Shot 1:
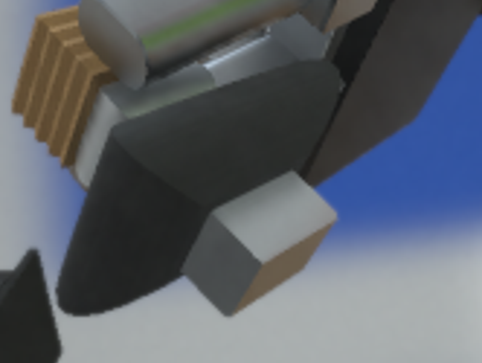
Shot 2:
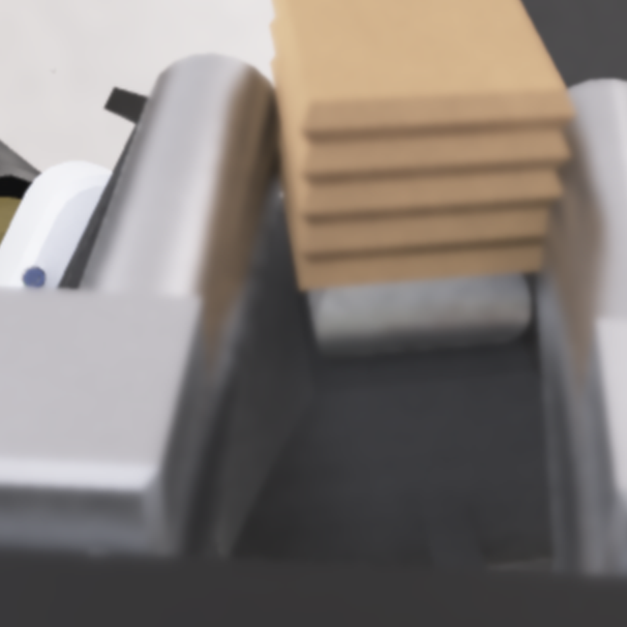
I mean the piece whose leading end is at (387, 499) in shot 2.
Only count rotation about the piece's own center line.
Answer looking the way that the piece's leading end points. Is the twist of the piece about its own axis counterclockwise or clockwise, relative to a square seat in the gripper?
Counterclockwise
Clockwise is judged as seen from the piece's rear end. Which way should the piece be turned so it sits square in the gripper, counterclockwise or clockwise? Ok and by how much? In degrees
12° clockwise
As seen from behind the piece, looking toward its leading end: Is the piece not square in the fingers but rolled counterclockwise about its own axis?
Yes
